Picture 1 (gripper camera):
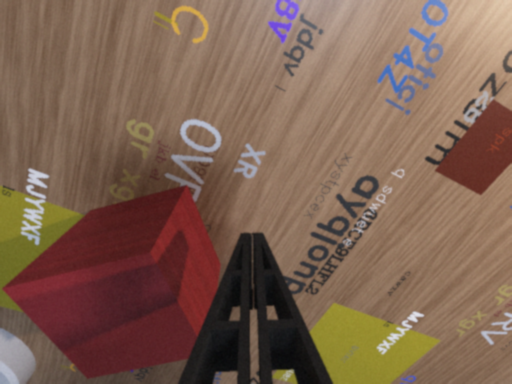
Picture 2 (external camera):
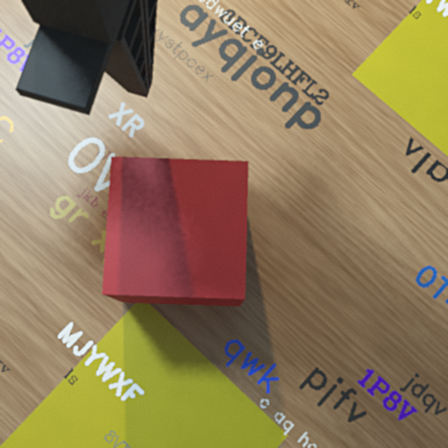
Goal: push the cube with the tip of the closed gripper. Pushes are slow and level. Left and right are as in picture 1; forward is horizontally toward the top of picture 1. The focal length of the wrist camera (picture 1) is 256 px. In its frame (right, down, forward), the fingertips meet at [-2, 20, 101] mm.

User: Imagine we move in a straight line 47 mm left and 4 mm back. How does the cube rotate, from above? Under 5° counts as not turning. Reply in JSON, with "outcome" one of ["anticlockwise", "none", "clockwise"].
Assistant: {"outcome": "anticlockwise"}

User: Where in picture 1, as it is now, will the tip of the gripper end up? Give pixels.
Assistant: [133, 251]

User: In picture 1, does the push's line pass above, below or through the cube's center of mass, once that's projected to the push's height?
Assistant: Above it

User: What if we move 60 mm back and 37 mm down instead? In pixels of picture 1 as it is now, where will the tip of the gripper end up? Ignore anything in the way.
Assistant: [252, 285]

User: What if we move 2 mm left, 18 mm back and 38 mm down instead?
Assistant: [248, 226]

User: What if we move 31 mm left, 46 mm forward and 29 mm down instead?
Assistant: [176, 111]

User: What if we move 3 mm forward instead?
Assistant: [252, 236]

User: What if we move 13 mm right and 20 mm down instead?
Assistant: [279, 216]

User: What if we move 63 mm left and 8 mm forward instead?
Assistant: [85, 227]

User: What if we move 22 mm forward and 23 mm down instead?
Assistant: [251, 170]
